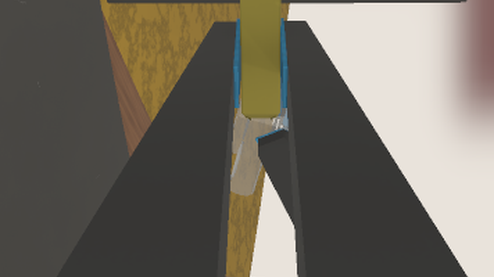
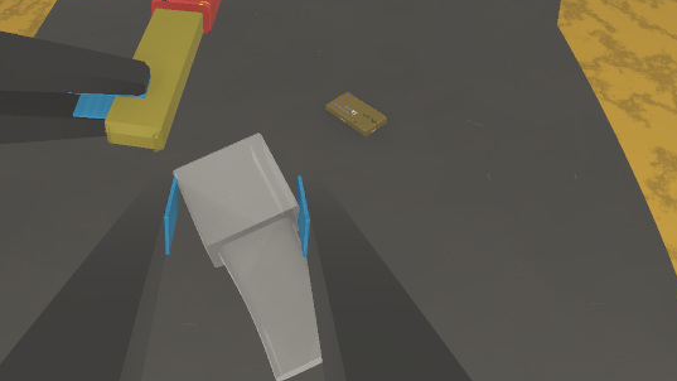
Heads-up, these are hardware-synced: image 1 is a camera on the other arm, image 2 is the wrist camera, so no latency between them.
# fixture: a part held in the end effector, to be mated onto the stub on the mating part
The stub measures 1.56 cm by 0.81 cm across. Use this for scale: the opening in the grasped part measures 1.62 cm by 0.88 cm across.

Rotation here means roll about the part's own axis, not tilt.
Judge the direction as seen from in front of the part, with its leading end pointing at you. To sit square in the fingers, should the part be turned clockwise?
No

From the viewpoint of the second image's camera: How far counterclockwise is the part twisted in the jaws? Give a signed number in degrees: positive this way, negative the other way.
9

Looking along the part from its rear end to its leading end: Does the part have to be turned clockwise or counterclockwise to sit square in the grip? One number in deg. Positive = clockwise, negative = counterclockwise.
9
